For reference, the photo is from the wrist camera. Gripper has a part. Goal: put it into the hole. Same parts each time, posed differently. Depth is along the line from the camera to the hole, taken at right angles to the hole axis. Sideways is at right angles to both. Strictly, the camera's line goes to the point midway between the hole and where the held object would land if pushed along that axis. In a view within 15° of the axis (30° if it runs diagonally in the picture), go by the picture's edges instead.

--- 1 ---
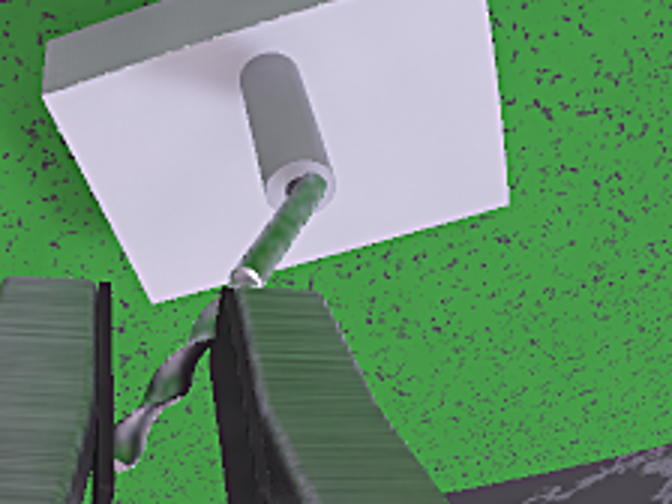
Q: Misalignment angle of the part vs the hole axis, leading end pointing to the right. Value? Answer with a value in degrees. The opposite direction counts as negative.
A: +26
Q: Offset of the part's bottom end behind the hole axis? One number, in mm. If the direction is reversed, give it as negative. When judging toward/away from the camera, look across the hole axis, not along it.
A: -1
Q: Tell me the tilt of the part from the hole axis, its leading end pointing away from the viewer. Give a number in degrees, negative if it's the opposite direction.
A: +17

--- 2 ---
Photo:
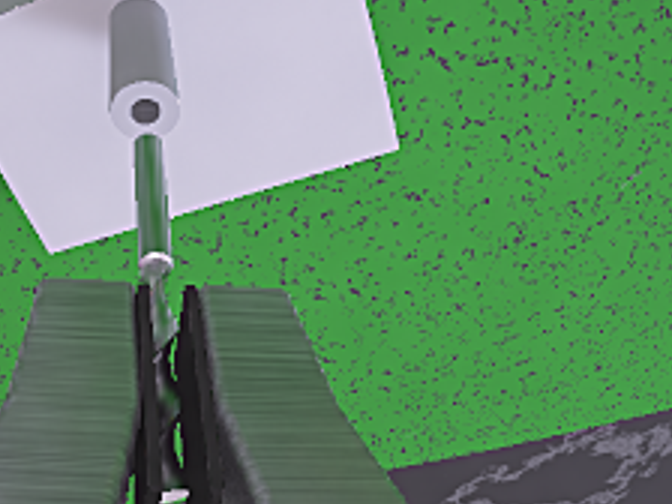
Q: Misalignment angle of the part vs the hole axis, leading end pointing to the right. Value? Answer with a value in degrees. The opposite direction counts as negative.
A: 0
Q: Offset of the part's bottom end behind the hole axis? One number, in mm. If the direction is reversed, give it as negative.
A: 0
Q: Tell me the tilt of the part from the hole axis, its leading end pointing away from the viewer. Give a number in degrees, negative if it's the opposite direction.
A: 0

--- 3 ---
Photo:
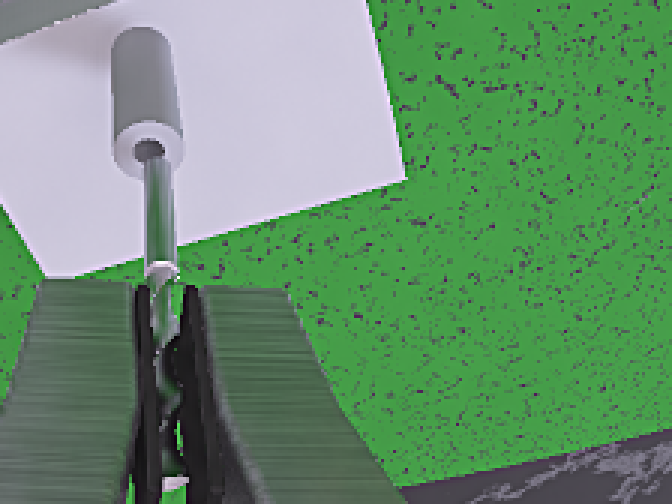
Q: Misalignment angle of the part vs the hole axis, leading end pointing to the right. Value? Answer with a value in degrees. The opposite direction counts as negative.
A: +1
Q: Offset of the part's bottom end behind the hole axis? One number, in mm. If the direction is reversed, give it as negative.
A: +1
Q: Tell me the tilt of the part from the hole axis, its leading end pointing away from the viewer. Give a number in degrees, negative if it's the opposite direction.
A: +7

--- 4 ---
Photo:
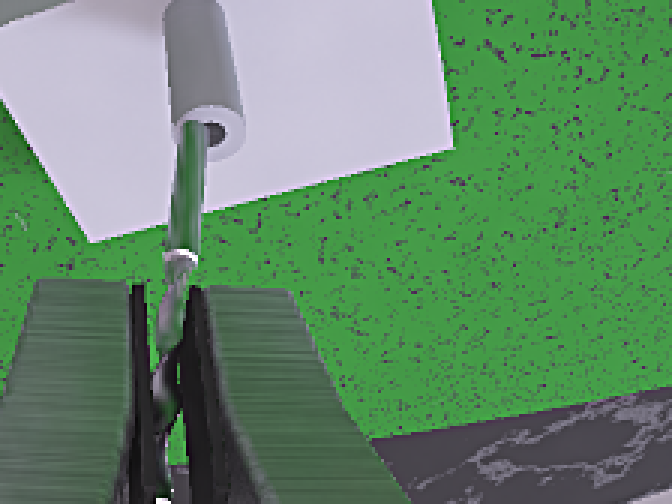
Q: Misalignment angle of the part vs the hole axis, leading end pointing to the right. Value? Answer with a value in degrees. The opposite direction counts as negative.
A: +7
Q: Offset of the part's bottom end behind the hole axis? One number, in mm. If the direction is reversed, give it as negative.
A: -1
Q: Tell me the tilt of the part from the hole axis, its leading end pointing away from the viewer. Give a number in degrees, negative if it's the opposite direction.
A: +3

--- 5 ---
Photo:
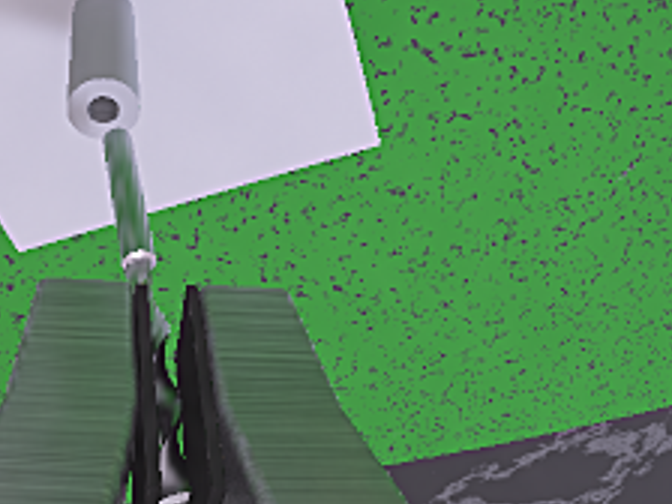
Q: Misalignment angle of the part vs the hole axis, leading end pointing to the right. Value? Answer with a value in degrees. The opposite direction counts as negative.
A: -6
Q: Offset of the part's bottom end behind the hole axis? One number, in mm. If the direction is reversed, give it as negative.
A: +2
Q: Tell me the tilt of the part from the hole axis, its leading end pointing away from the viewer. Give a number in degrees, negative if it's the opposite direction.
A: -1

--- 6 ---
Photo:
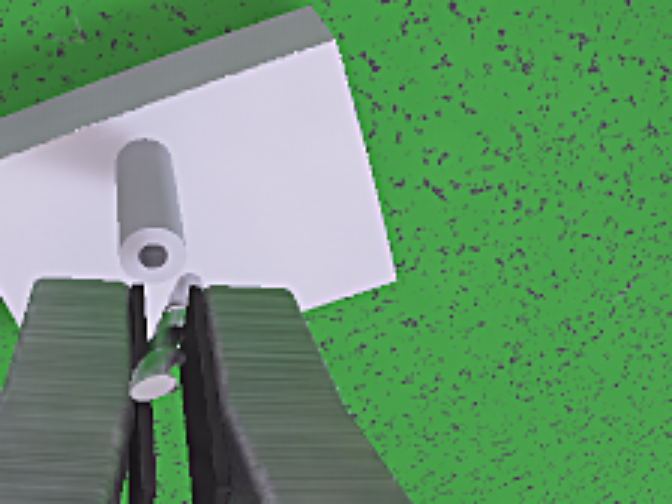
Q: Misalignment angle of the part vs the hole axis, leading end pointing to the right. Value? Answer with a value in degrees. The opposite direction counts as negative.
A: +5
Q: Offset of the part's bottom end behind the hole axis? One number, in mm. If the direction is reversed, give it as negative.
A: +2
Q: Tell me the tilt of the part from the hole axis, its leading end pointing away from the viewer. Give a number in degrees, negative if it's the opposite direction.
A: +29

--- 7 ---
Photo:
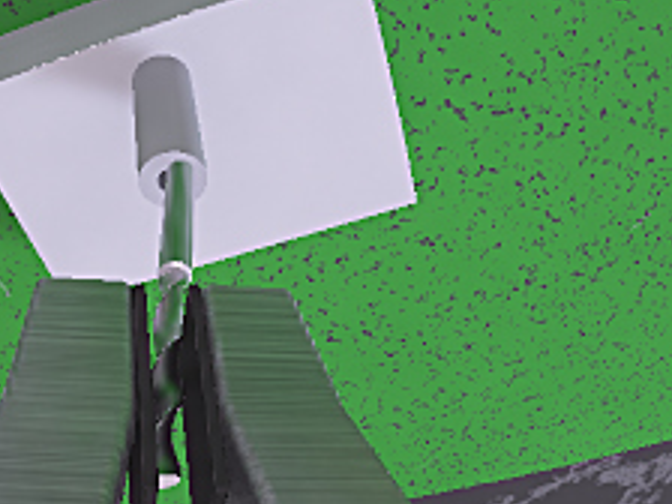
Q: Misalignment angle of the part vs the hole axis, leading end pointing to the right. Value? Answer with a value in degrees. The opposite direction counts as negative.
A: +5
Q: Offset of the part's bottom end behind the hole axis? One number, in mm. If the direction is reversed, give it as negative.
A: -4
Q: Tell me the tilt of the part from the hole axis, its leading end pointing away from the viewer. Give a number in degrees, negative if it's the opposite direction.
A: +7

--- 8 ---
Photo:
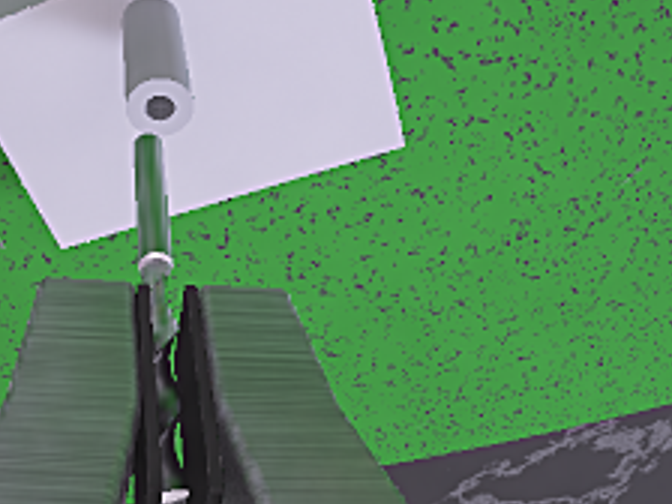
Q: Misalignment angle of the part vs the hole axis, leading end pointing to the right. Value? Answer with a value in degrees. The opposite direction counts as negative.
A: 0
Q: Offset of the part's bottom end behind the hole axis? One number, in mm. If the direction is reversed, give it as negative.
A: -1
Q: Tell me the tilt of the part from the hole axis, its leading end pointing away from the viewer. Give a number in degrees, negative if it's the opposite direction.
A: 0
